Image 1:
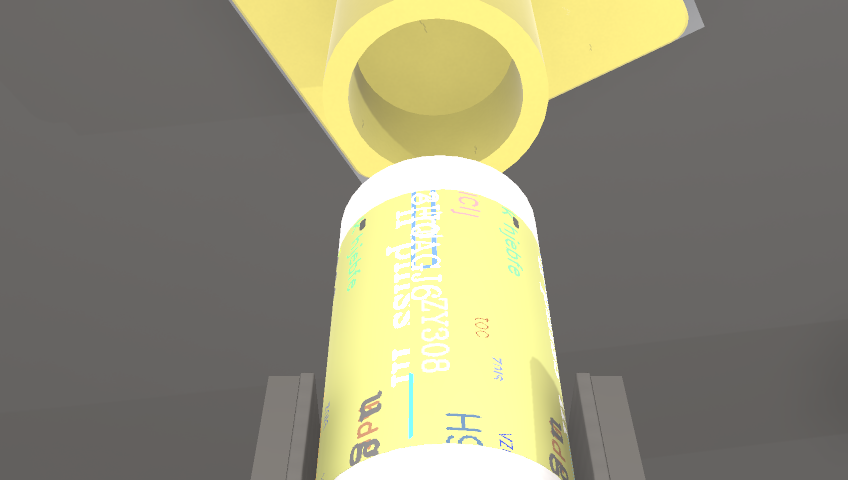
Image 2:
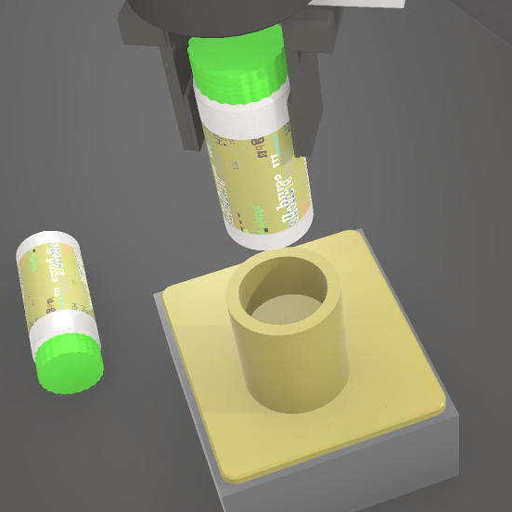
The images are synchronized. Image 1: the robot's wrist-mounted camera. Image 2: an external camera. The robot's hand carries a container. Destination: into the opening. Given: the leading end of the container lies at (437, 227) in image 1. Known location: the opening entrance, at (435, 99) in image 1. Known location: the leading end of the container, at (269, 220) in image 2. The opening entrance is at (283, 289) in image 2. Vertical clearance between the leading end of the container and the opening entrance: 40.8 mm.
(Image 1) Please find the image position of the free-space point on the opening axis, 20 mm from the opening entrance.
(436, 154)
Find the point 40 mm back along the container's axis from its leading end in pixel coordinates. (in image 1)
(442, 415)
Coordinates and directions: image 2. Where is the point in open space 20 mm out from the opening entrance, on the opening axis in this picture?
(277, 255)
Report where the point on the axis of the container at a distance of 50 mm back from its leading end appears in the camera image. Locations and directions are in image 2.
(251, 120)
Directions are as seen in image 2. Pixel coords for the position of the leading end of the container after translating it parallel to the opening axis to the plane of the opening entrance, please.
(282, 292)
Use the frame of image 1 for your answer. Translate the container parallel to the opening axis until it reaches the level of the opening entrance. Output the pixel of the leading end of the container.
(435, 105)
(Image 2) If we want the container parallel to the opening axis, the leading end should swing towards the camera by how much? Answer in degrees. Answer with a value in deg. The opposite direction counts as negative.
2
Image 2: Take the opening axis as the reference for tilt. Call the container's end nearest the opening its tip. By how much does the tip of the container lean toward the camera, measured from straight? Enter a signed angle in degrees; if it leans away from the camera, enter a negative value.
-2°
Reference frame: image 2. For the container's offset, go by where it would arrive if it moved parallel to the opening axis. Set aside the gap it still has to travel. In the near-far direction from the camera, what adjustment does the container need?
Move it farther from the camera.
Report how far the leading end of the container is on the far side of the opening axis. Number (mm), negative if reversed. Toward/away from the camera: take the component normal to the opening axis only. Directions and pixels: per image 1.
1.2
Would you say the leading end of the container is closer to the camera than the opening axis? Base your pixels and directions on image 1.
no
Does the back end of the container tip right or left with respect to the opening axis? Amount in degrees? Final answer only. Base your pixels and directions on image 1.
0°
